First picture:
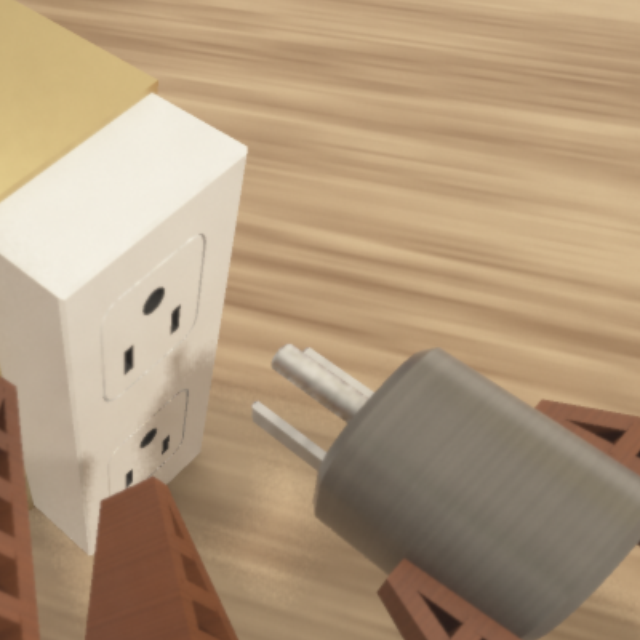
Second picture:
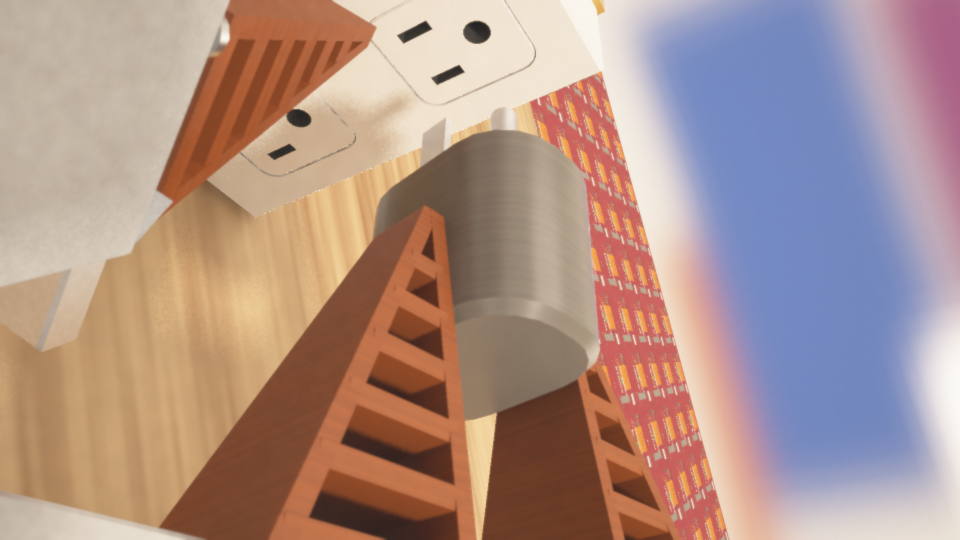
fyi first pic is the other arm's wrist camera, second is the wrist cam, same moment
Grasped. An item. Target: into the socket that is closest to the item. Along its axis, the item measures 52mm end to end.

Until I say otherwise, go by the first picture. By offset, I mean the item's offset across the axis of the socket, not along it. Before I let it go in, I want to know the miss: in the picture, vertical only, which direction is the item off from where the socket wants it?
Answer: Up
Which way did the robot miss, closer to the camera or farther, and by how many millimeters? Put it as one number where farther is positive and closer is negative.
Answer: -2.2 mm
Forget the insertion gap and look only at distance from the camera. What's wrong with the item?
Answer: Too close to the camera.
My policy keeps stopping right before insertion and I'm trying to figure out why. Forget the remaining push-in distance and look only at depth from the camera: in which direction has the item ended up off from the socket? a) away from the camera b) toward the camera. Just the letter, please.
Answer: b
